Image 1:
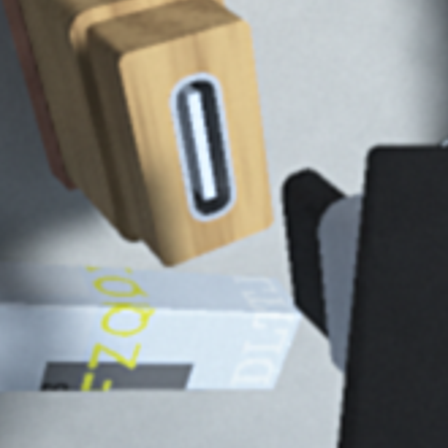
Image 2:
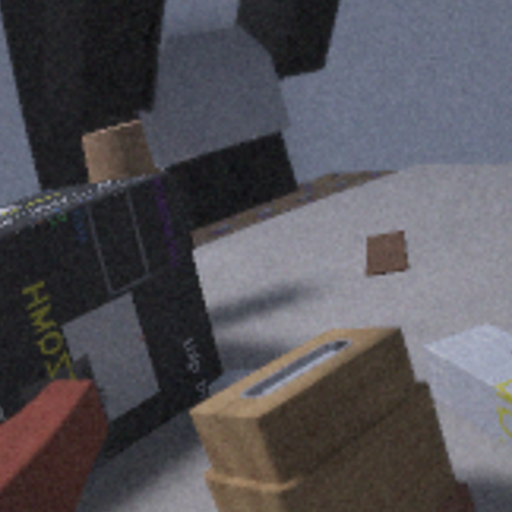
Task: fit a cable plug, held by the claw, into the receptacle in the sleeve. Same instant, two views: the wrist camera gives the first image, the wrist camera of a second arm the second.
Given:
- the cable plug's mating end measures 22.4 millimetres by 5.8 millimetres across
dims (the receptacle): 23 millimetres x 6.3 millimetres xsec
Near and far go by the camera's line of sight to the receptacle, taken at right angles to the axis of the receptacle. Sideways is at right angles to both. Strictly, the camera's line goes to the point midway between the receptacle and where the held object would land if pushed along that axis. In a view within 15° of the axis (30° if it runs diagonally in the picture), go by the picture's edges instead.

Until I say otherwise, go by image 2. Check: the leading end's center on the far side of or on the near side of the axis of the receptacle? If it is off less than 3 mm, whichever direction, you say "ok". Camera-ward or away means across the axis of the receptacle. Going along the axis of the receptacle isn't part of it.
ok
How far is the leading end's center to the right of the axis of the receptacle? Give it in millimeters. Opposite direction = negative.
0
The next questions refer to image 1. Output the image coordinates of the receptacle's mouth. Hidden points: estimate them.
(204, 150)
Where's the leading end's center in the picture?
(305, 241)
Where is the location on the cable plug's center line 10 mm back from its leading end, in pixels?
(347, 279)
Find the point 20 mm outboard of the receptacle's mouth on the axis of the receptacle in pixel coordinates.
(272, 211)
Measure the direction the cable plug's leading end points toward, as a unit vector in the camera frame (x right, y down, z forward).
[-0.60, -0.50, 0.62]
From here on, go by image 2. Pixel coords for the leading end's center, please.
(246, 209)
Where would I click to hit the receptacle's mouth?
(298, 367)
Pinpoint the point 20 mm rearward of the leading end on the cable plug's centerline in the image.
(211, 95)
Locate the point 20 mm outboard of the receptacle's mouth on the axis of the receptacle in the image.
(262, 258)
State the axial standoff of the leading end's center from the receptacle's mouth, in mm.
29
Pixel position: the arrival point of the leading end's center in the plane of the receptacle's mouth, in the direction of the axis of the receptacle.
(298, 367)
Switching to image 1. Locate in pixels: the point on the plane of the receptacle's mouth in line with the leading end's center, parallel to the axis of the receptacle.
(203, 150)
